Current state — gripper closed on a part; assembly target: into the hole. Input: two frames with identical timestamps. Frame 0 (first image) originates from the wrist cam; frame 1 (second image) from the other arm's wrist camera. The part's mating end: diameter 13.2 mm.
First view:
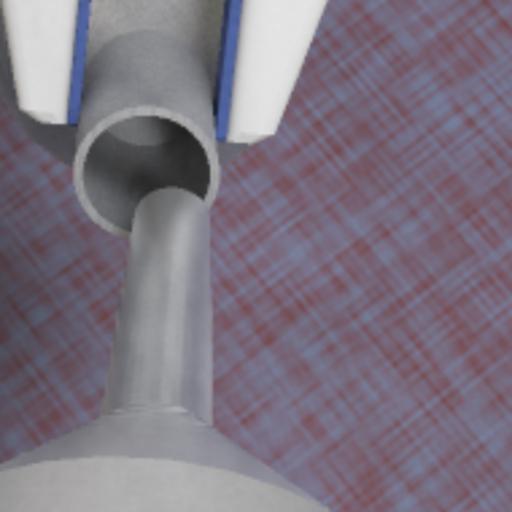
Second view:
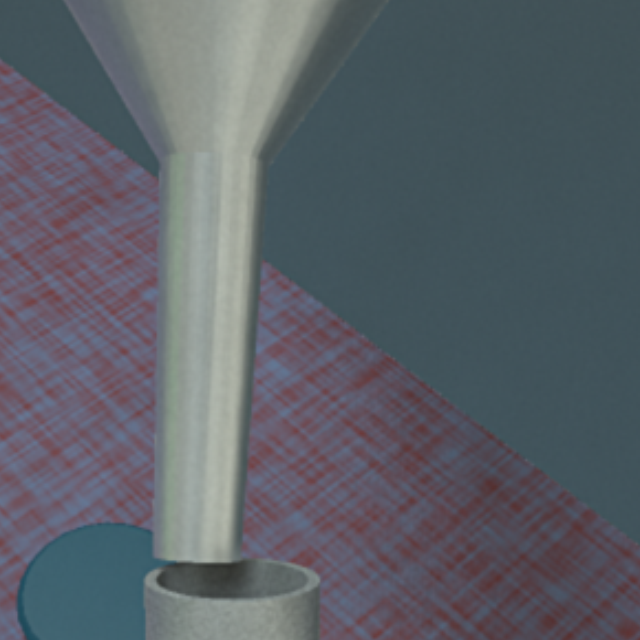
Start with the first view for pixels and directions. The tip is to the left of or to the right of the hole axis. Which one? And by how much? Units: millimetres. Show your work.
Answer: Tip at [172, 220], hole at [146, 175]
Gap along the axis ≈ 1.0 mm
Pushed straight in, it lands at [172, 217]
Its miss has a component of 24.7 px right
Scale that way ≈ 7.24 px/mm
Offset = 24.7 / 7.24 = 3.4 mm
Answer: right, 3.4 mm
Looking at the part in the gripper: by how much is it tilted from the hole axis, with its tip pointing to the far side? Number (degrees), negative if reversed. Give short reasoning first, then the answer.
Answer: Tip at [172, 220]
50 mm back along its center line: [152, 461]
If it were straight, that would be at [179, 409]
The difference has a component of 54.6 px to the far side
At about 7.74 px/mm, that's 54.6 / 7.74 = 7.1 mm
Its tail end leans asin(7.1 / 50) = 8° that way, so its tip points to the near side
Answer: -8
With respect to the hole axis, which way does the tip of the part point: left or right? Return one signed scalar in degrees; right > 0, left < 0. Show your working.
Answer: Tip at [172, 220]
50 mm back along its center line: [152, 461]
If it were straight, that would be at [179, 409]
The difference has a component of 28.2 px left
At about 9.08 px/mm, that's 28.2 / 9.08 = 3.1 mm
Its tail end leans asin(3.1 / 50) = 4° that way, so its tip points right
Answer: 4
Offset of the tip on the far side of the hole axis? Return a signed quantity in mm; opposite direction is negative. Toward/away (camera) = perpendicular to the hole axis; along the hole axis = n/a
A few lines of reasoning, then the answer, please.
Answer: The first view: tip at [172, 220], hole at [146, 175]
The second view: tip at [197, 558], hole at [232, 578]
Let g be the gap along the axis, d the offset away from the first view's camera, and s the offset to the right in the first view
s ≈ 3.4 mm
In the first view it looks 6.2 mm out along the axis: 0.39 g + 0.92 d - 0.02 s = 6.2
In the second view it looks 2.4 mm out along the axis: 0.97 g + 0.25 d - 0.03 s = 2.4
Solving: g = 0.9 mm, d = 6.4 mm
Answer: 6.4
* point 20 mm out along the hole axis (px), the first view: [146, 237]
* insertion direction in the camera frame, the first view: [0.00, -0.41, 0.91]
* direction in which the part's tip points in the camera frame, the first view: [0.06, -0.54, 0.84]
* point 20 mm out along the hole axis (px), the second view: [232, 405]
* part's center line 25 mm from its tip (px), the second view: [206, 349]
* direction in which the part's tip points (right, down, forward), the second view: [-0.04, 1.00, -0.03]
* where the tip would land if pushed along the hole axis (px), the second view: [197, 565]
